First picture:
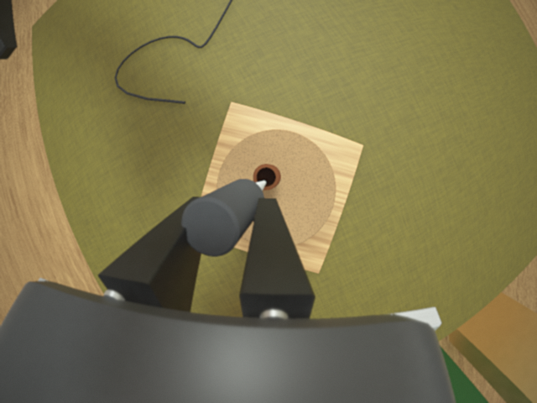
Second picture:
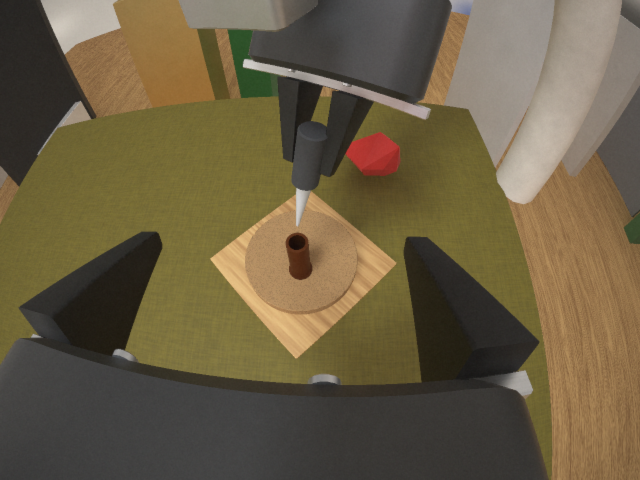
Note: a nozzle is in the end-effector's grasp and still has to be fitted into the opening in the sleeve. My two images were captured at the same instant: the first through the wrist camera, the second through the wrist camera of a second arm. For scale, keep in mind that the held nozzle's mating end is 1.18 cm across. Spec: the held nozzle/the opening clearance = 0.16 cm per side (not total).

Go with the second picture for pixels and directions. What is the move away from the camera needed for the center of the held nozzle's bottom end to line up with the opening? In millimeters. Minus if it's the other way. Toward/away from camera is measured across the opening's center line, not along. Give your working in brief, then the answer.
Tip at (297, 225), opening at (297, 242)
Gap along the axis ≈ 22.8 mm
Pushed straight in, it lands at (299, 239)
Its miss has a component of 2.7 px away from the camera
Scale that way ≈ 1.0 px/mm
Offset = 2.7 / 1.0 = 2.7 mm
=> -2.7
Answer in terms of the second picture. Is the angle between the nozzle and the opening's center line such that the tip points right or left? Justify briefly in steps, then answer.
Tip at (297, 225)
50 mm back along its center line: (304, 183)
If it were straight, that would be at (292, 184)
The difference has a component of 12.0 px right
At about 1.48 px/mm, that's 12.0 / 1.48 = 8.1 mm
Its tail end leans asin(8.1 / 50) = 9° that way, so its tip points left
=> Left
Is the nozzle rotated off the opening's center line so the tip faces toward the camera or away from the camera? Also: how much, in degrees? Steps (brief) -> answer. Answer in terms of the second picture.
Tip at (297, 225)
50 mm back along its center line: (304, 183)
If it were straight, that would be at (292, 184)
The difference has a component of 0.9 px away from the camera
At about 1.12 px/mm, that's 0.9 / 1.12 = 0.8 mm
Its tail end leans asin(0.8 / 50) = 1° that way, so its tip points toward the camera
=> Toward, 1°
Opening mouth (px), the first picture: (266, 177)
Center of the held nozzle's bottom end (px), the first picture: (264, 182)
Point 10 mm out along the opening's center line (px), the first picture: (265, 177)
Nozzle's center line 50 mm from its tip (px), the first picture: (245, 197)
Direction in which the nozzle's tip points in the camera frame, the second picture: [-0.15, 0.53, 0.83]
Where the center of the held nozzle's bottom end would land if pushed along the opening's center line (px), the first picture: (265, 181)
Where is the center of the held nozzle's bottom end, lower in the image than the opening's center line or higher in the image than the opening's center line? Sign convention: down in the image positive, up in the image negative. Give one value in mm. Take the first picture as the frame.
3.6
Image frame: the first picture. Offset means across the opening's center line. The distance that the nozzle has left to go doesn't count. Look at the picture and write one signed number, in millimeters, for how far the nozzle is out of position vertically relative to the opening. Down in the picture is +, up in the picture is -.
+3.6 mm
